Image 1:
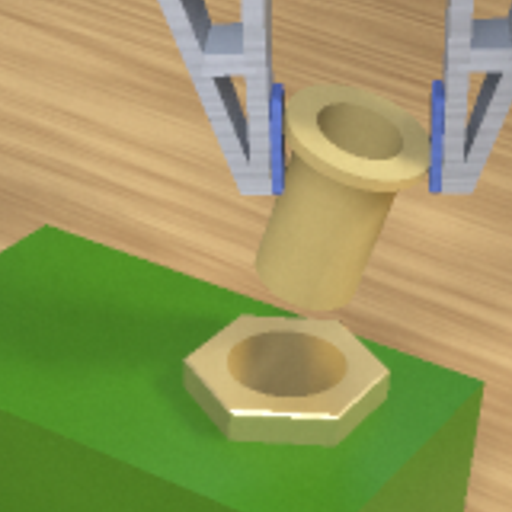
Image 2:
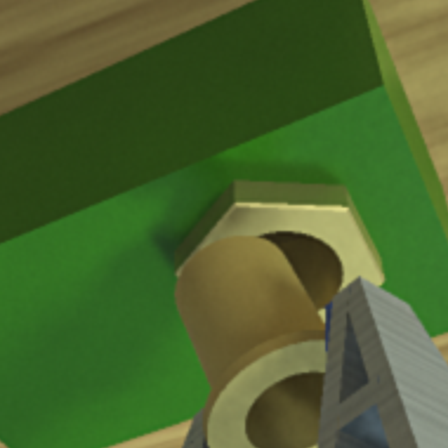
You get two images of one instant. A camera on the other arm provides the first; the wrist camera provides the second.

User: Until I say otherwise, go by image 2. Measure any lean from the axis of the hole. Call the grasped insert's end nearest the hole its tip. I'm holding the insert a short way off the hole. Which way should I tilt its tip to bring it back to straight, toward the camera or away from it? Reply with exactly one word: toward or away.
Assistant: toward
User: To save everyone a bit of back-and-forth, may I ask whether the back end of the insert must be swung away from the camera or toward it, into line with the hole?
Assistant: Away
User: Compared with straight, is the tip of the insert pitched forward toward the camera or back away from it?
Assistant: The tip is pitched back away from the camera.
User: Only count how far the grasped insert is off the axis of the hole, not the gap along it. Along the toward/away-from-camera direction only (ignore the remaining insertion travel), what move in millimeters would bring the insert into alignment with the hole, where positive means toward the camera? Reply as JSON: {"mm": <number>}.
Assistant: {"mm": -8.6}
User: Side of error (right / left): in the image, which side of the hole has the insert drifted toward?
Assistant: Left
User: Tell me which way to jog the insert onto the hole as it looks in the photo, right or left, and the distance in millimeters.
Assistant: Right, 7.3 millimeters
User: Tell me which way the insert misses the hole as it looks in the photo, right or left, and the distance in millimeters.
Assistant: Left, 7.3 millimeters
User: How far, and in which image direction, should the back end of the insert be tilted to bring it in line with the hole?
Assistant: 15° to the left
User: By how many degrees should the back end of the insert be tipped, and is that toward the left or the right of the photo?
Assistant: 15°, toward the left.
